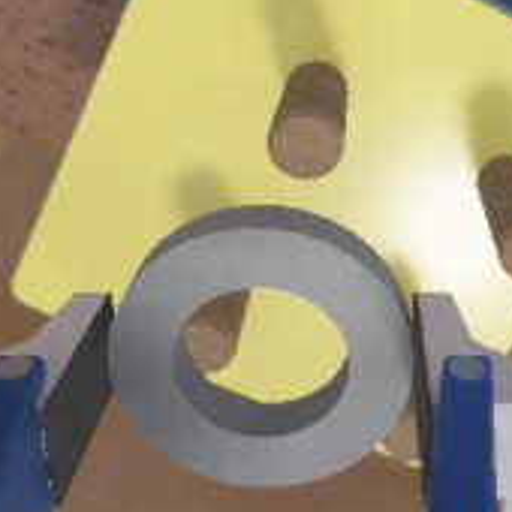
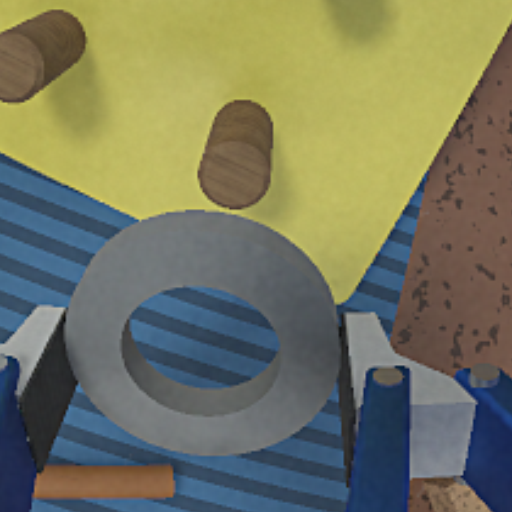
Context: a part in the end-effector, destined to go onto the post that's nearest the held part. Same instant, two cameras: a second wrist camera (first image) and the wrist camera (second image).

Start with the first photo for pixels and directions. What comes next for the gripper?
It's lined up and straight, so slide it straight on.
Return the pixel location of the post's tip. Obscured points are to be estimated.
(304, 147)
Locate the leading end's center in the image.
(267, 333)
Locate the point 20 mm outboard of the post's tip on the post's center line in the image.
(298, 177)
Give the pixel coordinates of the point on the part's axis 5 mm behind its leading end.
(263, 351)
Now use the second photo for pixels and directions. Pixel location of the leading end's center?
(205, 329)
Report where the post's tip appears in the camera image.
(233, 178)
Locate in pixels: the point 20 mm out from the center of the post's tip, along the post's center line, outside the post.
(228, 205)
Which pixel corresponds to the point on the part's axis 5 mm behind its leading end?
(202, 344)
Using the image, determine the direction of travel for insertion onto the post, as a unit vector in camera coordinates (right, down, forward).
[-0.01, -0.29, 0.96]
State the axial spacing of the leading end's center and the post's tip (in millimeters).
82.0 mm
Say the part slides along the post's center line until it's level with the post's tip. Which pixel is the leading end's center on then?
(233, 174)
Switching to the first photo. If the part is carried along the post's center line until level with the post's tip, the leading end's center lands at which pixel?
(305, 151)
